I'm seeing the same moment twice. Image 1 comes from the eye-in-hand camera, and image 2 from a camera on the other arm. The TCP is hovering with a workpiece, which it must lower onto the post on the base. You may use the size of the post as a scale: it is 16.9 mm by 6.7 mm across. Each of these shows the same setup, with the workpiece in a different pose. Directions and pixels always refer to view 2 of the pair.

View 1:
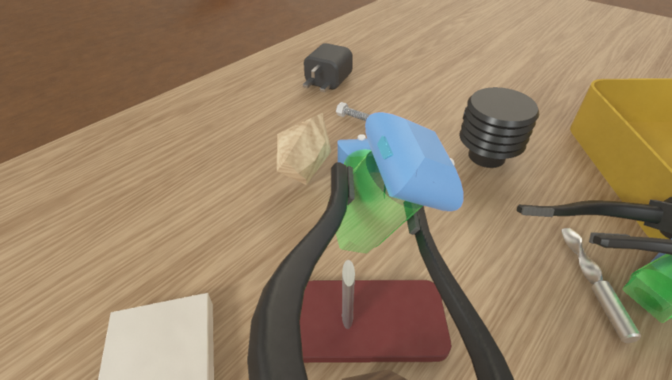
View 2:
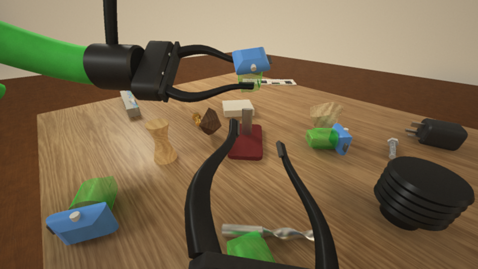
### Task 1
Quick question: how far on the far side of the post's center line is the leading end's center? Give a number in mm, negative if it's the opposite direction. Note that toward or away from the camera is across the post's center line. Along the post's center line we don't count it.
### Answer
+1.1

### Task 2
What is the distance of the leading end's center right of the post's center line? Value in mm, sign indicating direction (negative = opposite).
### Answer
+1.7

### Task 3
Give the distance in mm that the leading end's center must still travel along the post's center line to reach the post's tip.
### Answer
34.3 mm

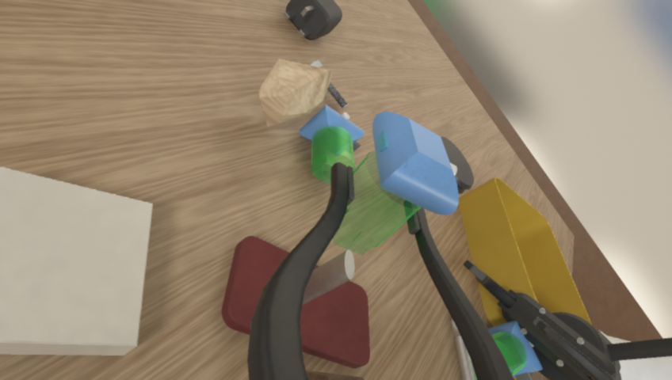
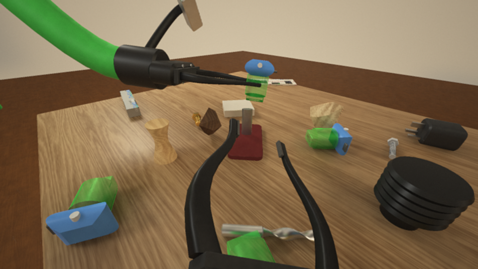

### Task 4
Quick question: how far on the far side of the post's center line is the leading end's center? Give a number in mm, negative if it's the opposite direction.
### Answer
+11.3

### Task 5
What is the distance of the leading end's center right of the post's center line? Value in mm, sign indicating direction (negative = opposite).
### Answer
+10.4

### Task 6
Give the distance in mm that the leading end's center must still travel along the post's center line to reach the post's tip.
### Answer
10.5 mm

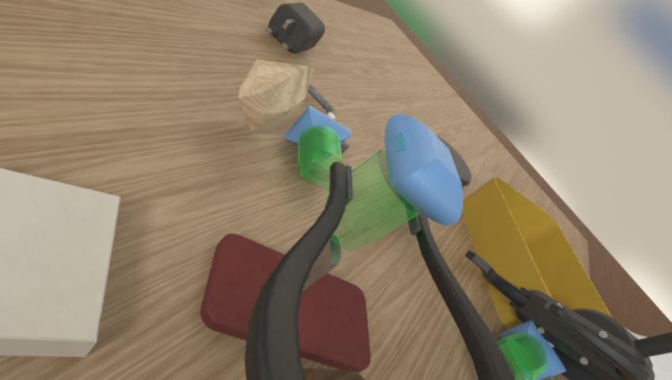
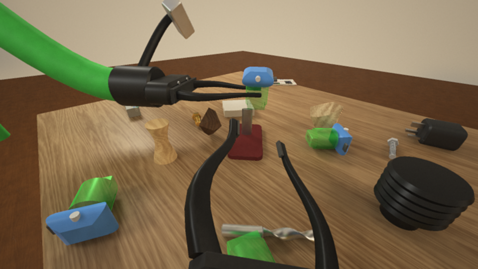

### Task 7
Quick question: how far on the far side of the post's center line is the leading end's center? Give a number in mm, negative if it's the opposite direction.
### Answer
+1.4

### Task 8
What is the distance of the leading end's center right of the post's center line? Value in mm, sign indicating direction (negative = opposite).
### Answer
+13.1

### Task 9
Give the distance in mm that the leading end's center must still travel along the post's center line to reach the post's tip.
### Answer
3.3 mm

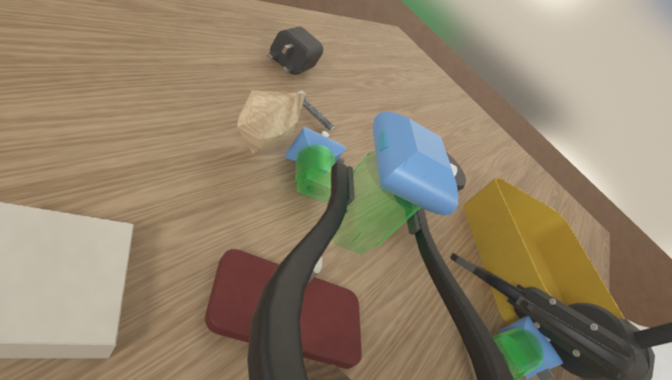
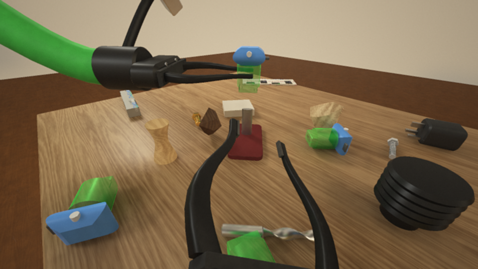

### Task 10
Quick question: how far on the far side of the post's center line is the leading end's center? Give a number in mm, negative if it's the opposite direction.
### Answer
0.0

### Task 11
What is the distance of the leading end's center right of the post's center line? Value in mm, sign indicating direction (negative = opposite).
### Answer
0.0

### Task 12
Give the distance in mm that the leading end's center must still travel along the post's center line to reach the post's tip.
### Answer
28.7 mm
